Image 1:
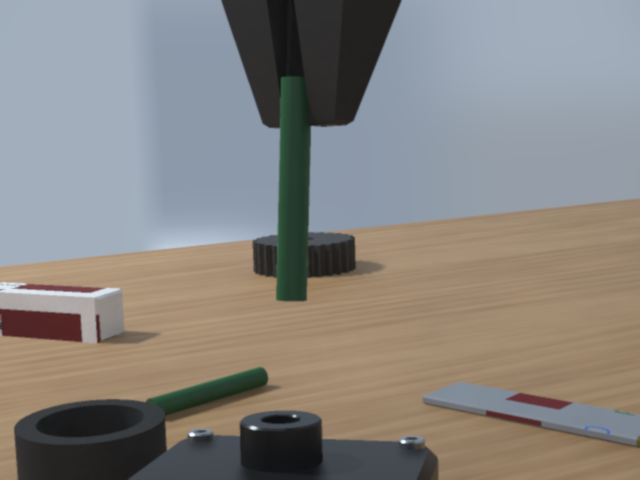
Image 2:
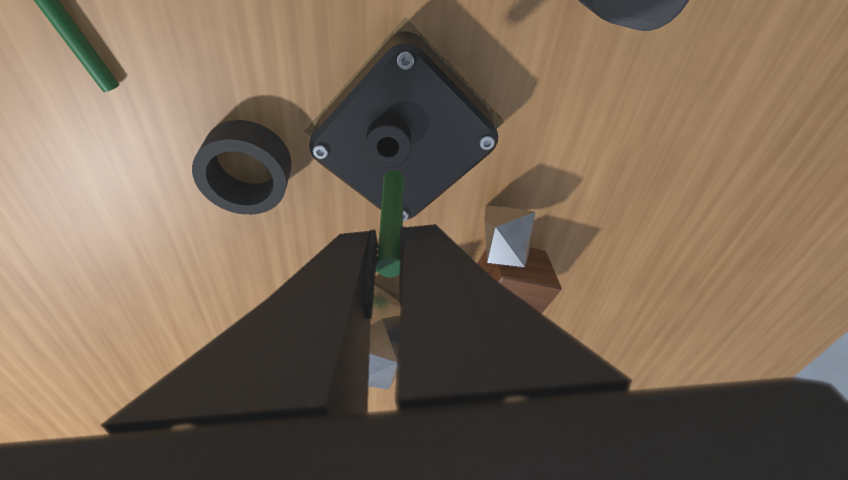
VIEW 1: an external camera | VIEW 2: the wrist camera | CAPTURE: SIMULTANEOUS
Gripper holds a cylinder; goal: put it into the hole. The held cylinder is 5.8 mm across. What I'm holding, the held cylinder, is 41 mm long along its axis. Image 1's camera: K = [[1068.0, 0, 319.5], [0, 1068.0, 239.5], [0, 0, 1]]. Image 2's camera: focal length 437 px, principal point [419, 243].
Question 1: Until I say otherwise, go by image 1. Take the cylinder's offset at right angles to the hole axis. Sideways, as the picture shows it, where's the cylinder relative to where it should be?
Too far right
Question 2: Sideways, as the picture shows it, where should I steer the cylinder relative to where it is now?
Further left
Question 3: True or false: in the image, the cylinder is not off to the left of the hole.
True
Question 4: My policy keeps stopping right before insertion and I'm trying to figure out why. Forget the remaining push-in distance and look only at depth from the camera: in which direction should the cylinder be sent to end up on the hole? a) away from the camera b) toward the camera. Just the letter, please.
a
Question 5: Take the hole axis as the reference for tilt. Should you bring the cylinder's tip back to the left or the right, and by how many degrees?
The right, 3°
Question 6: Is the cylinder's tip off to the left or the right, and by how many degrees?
The left, 3°
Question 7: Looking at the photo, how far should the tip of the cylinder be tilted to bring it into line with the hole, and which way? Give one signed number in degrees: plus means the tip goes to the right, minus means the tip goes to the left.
3°
